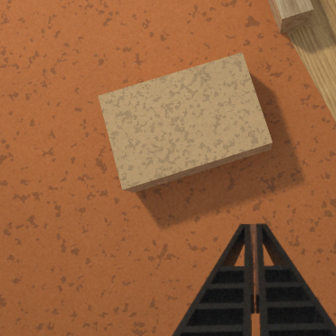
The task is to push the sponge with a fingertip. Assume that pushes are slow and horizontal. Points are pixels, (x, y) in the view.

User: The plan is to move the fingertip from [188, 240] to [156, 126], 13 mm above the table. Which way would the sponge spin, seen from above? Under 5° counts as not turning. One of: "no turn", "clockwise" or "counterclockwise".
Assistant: clockwise
